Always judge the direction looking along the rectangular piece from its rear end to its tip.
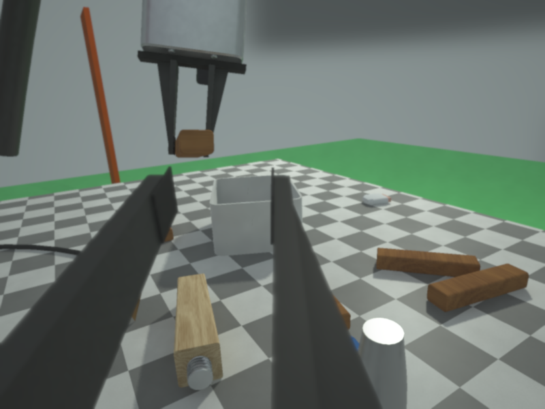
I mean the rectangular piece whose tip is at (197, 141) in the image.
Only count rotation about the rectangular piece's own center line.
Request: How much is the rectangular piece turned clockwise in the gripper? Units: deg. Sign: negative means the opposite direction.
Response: 5
